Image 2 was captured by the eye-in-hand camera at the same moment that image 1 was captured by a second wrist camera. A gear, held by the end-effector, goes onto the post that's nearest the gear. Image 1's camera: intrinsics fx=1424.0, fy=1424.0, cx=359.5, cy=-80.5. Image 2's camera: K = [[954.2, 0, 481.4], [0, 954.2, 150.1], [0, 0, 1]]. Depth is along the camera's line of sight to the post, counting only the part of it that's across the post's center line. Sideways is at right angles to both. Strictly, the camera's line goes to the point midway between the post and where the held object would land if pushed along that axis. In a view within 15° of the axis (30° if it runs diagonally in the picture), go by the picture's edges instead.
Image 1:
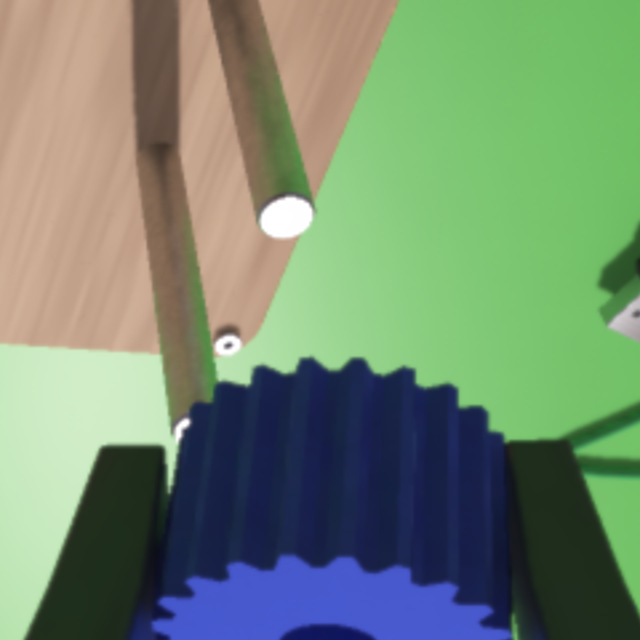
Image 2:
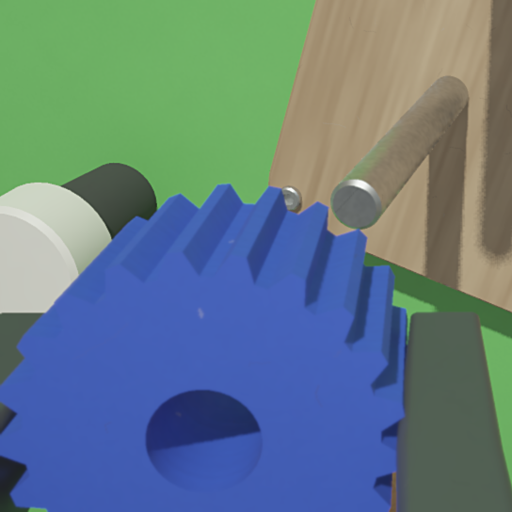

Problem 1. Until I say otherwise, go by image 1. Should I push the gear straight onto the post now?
Not yet. Tilt the gear's tail end 16 deg right and 3 deg to the near side, pivoting on its leading end. Then push it straight on.
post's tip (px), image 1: [286, 217]
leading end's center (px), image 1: [343, 453]
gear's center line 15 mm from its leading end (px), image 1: [332, 609]
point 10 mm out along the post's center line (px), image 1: [302, 282]
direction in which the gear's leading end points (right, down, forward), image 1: [0.05, -0.62, 0.78]
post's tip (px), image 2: [354, 206]
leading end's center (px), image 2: [246, 339]
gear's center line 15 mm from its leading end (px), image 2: [213, 419]
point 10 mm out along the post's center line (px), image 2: [326, 239]
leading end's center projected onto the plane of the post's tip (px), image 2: [355, 209]
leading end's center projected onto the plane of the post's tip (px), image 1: [285, 216]
